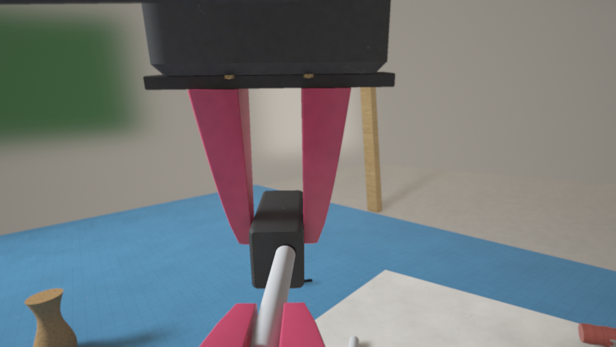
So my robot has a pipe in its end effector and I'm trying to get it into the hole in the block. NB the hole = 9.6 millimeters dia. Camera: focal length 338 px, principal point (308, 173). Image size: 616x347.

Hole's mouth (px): (287, 252)

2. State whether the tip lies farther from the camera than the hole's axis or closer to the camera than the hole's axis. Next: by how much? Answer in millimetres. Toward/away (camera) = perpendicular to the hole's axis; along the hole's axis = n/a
3.6 mm closer

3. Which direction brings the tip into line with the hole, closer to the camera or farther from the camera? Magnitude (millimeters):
3.6 mm farther
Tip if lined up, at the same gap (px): (286, 261)
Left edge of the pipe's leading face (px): (275, 253)
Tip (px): (285, 254)
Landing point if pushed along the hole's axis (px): (286, 246)
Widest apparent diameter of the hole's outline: 19 px
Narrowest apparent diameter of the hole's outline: 17 px

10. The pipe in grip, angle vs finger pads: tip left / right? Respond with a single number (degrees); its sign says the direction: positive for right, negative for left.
4

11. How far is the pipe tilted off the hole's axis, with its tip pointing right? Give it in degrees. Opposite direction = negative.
3
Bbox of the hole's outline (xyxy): [277, 244, 296, 261]
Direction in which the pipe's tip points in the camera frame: [0.05, -0.28, 0.96]
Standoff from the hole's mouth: 7.9 mm
